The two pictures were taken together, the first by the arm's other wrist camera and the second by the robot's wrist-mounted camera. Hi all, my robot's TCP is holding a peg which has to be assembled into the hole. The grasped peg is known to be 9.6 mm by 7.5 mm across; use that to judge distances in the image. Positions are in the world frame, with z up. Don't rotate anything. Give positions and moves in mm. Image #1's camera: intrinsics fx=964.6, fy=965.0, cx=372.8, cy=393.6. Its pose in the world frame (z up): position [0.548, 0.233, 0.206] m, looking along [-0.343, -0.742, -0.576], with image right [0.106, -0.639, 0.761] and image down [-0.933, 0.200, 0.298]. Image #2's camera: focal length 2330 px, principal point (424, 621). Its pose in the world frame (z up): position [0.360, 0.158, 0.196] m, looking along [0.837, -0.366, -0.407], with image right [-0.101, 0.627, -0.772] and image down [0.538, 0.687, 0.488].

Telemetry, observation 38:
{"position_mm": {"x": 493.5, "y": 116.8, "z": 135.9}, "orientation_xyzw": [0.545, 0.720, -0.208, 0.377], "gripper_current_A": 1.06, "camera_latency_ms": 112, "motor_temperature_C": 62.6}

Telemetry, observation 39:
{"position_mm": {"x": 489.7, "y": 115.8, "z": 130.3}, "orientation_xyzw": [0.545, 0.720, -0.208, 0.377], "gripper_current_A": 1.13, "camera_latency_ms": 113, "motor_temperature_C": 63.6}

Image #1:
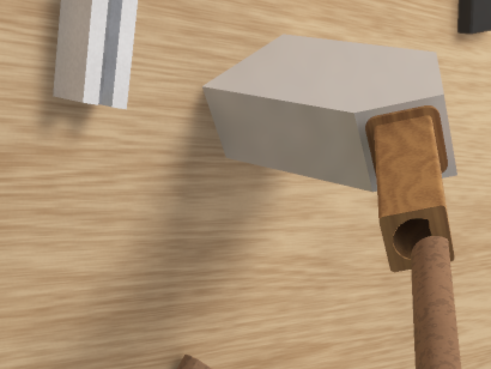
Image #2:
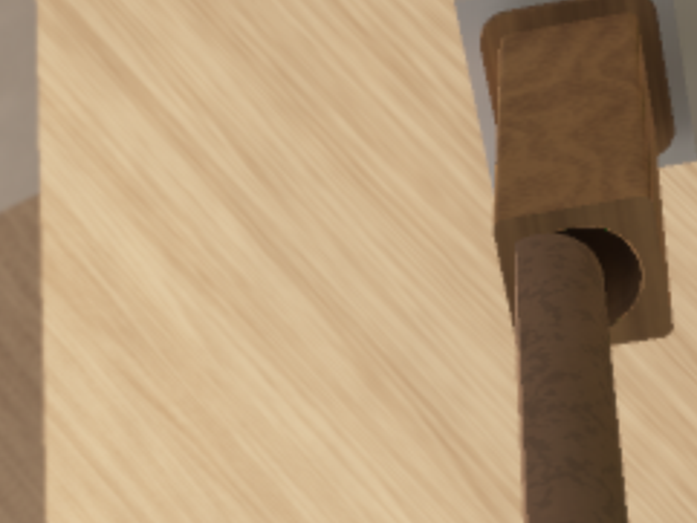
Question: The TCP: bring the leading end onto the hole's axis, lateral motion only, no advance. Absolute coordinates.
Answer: {"x": 490.8, "y": 118.5, "z": 128.1}

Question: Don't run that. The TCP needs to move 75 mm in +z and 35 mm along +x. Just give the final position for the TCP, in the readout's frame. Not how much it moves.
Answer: {"x": 524.7, "y": 115.8, "z": 205.3}
